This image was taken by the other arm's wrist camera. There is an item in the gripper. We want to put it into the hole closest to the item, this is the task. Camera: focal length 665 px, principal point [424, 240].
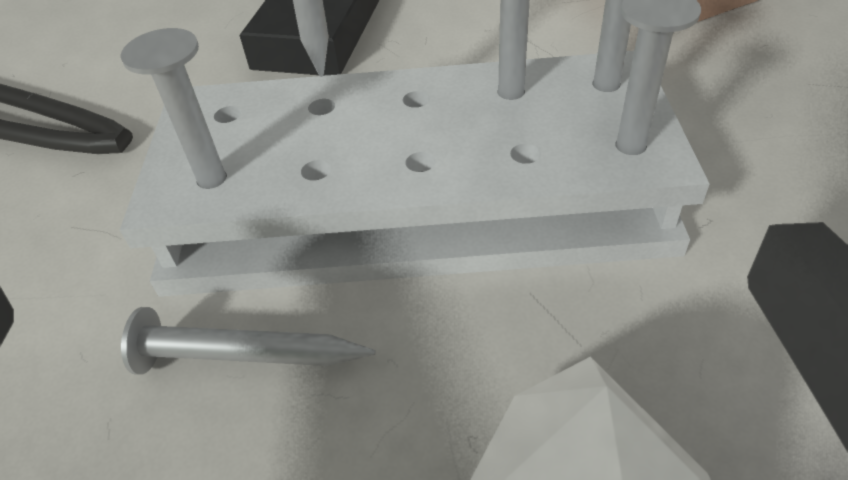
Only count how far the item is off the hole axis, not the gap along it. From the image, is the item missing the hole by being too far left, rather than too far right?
No
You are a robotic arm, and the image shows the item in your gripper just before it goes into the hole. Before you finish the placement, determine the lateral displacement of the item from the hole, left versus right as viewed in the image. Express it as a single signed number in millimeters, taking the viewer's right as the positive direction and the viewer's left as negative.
+1.4 mm
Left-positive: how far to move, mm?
1.4 mm
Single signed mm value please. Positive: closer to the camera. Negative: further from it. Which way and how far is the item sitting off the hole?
-1.2
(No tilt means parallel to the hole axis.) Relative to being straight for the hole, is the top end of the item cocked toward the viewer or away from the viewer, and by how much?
Away from the viewer, 6°
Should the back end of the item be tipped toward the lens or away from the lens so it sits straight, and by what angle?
Toward the lens, 6°
